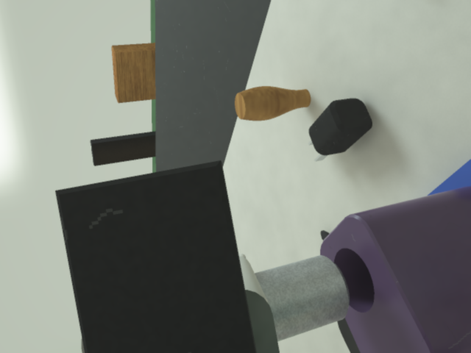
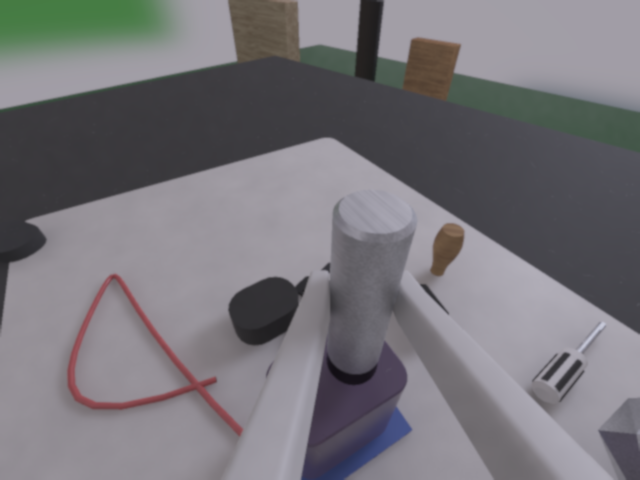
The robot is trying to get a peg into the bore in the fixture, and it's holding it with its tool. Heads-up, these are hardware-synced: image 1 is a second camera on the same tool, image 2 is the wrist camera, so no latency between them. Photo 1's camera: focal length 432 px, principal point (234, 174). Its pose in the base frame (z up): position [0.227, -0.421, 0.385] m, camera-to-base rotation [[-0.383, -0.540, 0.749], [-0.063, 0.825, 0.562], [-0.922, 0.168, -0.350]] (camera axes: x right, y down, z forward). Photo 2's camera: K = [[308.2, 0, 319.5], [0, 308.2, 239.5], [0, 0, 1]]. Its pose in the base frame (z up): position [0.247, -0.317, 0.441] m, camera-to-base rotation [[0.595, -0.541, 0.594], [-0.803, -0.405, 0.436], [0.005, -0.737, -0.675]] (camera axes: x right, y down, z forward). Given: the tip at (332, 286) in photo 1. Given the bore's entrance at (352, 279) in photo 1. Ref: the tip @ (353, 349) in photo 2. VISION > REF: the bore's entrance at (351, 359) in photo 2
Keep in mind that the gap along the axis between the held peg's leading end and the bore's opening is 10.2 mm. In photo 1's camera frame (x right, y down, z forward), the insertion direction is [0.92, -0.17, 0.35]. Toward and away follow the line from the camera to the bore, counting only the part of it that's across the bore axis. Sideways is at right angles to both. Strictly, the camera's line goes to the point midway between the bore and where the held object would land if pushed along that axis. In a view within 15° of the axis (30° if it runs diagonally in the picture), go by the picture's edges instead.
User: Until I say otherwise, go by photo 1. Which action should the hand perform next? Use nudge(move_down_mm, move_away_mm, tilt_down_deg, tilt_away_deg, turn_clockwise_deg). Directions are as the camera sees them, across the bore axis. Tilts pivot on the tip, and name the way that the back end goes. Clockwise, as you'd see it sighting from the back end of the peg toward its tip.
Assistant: nudge(0.0, 0.0, 0, 0, 0)
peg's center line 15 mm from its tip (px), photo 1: (301, 295)
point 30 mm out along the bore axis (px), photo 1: (290, 298)
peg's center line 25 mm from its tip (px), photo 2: (357, 322)
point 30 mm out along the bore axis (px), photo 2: (356, 328)
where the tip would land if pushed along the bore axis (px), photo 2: (351, 359)
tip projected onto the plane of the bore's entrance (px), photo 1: (352, 279)
